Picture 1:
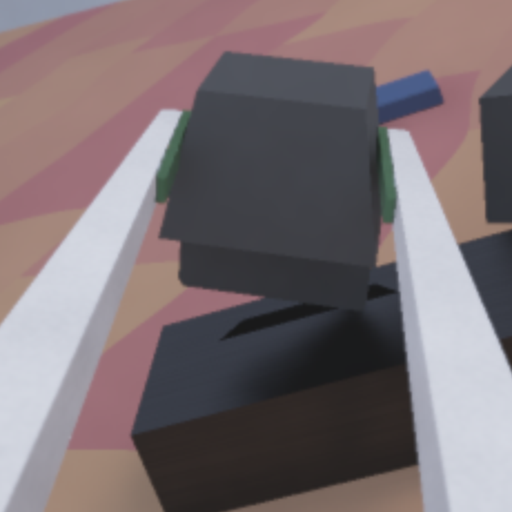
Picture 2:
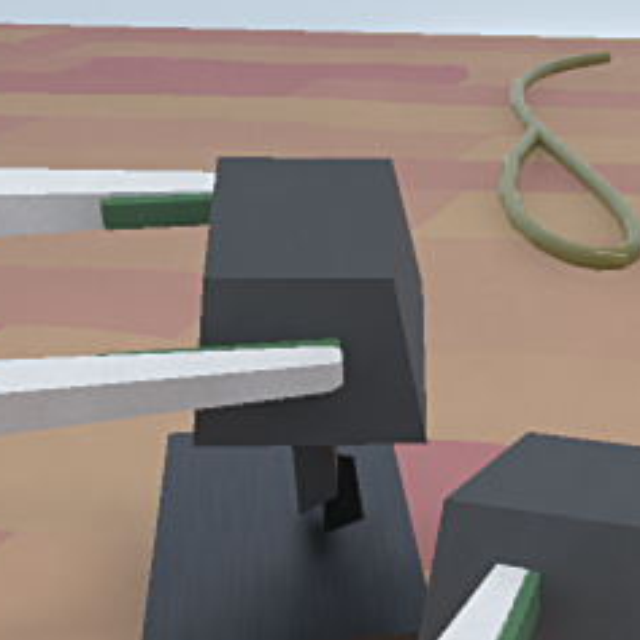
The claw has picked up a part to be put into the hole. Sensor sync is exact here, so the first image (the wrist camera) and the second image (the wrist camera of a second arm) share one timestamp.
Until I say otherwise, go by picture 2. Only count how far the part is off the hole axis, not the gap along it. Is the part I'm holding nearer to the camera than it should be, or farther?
It's farther than it should be.
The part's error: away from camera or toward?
Away from the camera.
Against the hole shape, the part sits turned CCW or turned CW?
CW
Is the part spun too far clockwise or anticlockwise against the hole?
clockwise
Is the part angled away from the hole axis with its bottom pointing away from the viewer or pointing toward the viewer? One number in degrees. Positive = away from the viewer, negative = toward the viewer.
23.1
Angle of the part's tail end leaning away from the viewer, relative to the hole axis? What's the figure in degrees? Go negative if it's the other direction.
-23.1
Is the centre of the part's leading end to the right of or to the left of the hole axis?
Left
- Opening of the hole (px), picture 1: (307, 309)
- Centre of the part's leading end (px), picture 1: (272, 291)
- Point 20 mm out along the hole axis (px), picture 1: (270, 208)
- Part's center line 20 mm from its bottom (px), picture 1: (281, 184)
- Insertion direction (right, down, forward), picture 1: [0.33, 0.90, 0.28]
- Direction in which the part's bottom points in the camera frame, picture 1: [-0.07, 0.94, 0.33]
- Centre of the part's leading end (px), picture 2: (321, 438)
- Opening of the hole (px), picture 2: (340, 487)
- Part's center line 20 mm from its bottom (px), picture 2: (311, 330)
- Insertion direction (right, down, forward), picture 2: [0.00, 0.91, 0.41]
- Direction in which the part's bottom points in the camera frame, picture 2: [-0.09, 0.68, 0.73]
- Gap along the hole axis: 6 mm
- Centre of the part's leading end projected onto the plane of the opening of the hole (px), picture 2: (324, 478)
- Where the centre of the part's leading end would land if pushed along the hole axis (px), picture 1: (284, 321)
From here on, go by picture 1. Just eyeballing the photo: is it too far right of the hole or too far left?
It's too far left.
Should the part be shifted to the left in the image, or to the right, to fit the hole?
It should be shifted to the right.
